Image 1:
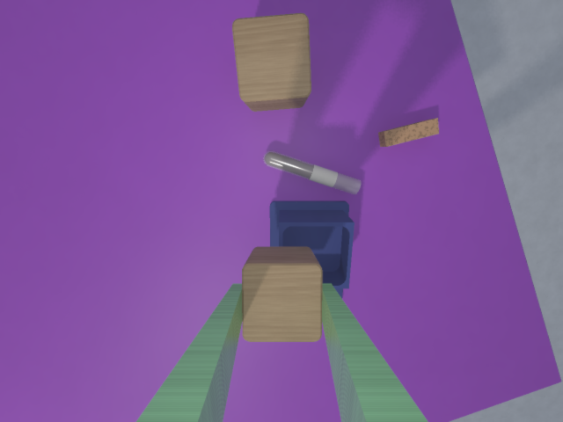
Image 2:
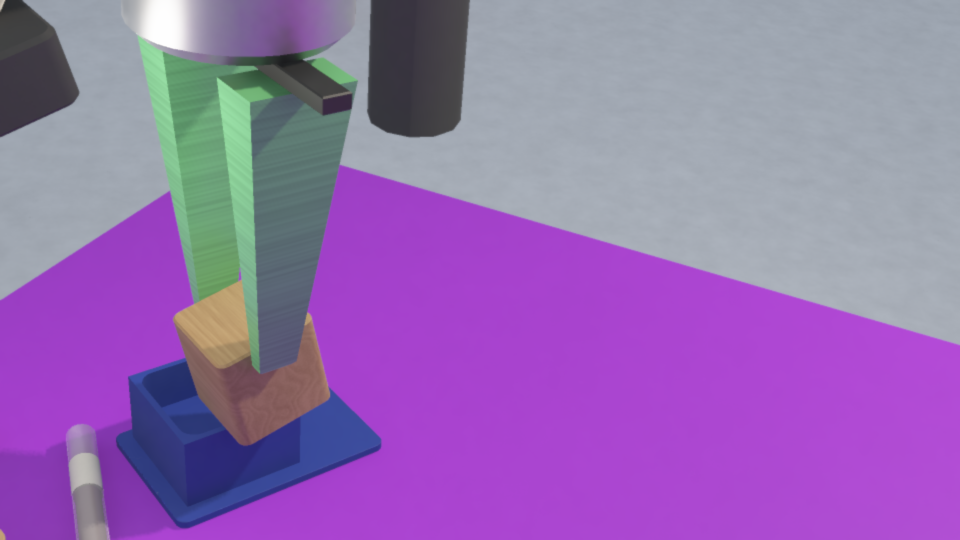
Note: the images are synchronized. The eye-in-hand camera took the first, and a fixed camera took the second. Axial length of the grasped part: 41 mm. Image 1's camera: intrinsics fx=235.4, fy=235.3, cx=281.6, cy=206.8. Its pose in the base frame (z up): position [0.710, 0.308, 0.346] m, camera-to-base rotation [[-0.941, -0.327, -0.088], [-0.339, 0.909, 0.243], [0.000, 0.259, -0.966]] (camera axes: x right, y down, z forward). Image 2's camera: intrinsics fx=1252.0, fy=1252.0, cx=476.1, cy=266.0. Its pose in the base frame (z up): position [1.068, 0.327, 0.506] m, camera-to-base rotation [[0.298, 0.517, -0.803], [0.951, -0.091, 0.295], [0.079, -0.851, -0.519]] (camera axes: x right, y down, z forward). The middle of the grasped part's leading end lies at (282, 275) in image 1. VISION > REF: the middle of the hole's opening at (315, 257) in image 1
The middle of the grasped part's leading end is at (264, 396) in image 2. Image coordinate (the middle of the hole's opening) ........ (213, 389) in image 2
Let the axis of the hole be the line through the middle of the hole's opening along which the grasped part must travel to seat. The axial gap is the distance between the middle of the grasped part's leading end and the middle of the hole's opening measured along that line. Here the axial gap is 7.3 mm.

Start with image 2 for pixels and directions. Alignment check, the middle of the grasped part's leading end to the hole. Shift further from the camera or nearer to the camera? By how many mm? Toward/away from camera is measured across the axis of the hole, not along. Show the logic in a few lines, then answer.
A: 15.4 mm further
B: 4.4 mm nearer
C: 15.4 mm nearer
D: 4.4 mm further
Image 2: leading end at (264, 396), hole at (213, 389)
Image 1: leading end at (282, 275), hole at (315, 257)
Let g be the gap along the axis, d the offset away from image 2's camera, and s the offset to the right in image 2
s ≈ 19.3 mm
In image 2 it looks -3.8 mm out along the axis: 0.8 g + 0.6 d - 0.01 s = -3.8
In image 1 it looks -24.6 mm across the axis (right is positive): 0.72 d - 0.7 s = -24.6
Solving: g = 7.0 mm, d = -15.4 mm
Answer: A
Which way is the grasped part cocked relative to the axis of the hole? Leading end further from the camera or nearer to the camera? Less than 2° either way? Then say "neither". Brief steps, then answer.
Leading end at (264, 396)
30 mm back along its center line: (247, 339)
If it were straight, that would be at (263, 332)
The difference has a component of 4.6 px nearer to the camera
At about 1.53 px/mm, that's 4.6 / 1.53 = 3.0 mm
Its tail end leans asin(3.0 / 30) = 6° that way, so its leading end points further from the camera
Answer: further
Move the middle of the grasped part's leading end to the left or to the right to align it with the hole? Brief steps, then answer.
Leading end at (264, 396), hole at (213, 389)
Gap along the axis ≈ 7.3 mm
Pushed straight in, it lands at (264, 411)
Its miss has a component of 50.1 px to the right
Scale that way ≈ 2.6 px/mm
Offset = 50.1 / 2.6 = 19.3 mm
Answer: left
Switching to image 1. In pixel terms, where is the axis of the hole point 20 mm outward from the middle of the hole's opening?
(319, 272)
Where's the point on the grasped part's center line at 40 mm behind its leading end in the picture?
(282, 302)
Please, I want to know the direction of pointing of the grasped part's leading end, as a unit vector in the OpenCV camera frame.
[0.00, -0.04, 1.00]
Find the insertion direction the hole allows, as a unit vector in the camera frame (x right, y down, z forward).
[0.00, -0.26, 0.97]
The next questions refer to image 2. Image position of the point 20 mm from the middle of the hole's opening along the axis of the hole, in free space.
(212, 347)
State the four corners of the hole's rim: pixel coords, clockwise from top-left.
(136, 377), (237, 344), (291, 400), (187, 438)
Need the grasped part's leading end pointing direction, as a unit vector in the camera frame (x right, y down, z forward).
[0.10, 0.77, 0.63]
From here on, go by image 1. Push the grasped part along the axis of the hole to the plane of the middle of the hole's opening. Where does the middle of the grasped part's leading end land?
(282, 270)
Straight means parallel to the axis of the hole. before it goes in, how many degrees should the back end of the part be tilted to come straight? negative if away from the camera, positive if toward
-13°
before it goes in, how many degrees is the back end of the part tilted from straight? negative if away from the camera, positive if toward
+13°
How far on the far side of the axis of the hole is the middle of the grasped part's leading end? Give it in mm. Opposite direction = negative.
6.7
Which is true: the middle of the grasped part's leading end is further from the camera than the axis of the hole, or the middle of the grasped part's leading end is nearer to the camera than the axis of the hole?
further
